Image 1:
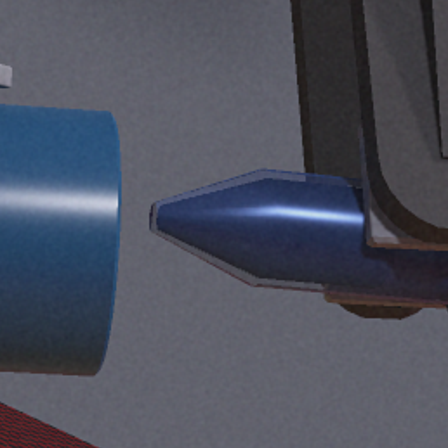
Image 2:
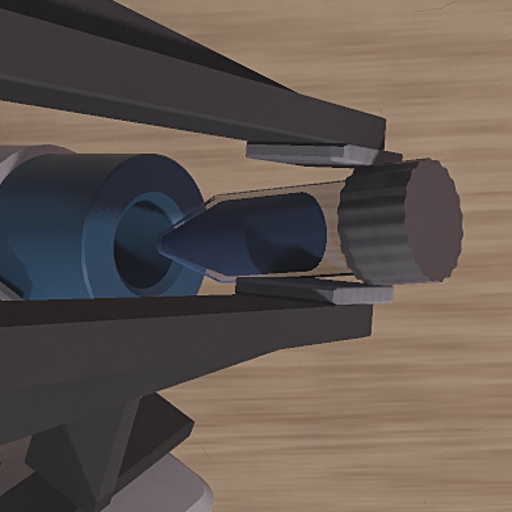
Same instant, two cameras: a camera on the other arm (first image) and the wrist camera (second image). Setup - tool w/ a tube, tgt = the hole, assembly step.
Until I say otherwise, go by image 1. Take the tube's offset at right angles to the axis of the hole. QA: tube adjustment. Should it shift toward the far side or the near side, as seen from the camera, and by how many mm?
Near side, 1.6 mm
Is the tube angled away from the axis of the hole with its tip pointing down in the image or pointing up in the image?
Up
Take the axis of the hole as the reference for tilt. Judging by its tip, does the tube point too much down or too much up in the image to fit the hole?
up
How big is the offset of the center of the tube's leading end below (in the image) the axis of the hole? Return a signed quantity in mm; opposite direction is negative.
-3.2
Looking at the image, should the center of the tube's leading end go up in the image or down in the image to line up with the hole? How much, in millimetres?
Down, 3.2 mm
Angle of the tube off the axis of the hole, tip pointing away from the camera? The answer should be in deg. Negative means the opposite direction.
-6
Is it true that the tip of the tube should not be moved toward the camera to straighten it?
Yes
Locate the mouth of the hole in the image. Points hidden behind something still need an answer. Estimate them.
[102, 243]
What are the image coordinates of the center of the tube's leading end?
[153, 217]
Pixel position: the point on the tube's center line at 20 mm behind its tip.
[324, 234]
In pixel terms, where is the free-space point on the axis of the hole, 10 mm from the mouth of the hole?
[193, 248]
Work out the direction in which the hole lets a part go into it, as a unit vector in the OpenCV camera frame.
[-1.00, -0.06, -0.07]
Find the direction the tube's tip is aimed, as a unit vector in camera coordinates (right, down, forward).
[-0.98, -0.10, -0.17]
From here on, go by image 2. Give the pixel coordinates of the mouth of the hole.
[152, 244]
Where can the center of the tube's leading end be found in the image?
[163, 244]
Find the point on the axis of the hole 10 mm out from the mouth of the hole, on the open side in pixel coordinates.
[201, 247]
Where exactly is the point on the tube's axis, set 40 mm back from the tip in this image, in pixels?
[388, 224]
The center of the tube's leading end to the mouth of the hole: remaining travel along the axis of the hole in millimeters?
5.6 mm
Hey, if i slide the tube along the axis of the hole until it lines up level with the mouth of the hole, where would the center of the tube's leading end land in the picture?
[136, 242]
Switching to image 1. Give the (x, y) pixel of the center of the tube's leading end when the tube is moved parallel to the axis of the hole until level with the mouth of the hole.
[102, 213]
